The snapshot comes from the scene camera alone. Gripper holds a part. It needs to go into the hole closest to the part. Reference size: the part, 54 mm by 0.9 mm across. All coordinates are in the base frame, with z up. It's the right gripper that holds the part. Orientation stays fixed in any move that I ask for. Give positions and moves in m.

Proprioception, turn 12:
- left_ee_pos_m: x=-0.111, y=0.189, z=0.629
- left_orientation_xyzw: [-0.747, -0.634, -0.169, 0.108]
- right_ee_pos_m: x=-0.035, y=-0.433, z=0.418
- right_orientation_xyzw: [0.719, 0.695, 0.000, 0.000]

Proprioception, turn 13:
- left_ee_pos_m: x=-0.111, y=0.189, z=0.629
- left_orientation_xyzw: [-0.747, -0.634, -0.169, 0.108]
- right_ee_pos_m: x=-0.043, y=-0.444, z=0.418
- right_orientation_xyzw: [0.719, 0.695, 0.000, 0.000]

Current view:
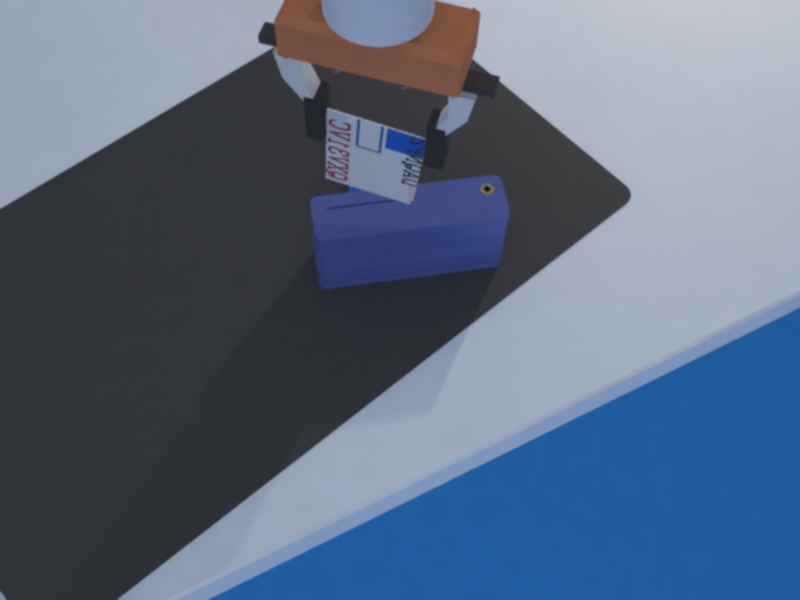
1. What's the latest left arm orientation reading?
[-0.747, -0.634, -0.169, 0.108]
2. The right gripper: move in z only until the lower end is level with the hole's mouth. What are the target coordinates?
x=-0.043, y=-0.444, z=0.408
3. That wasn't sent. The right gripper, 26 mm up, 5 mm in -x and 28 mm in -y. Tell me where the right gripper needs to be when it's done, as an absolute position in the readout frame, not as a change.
x=-0.048, y=-0.472, z=0.444
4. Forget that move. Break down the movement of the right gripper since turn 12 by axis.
x=-0.008, y=-0.011, z=0.000
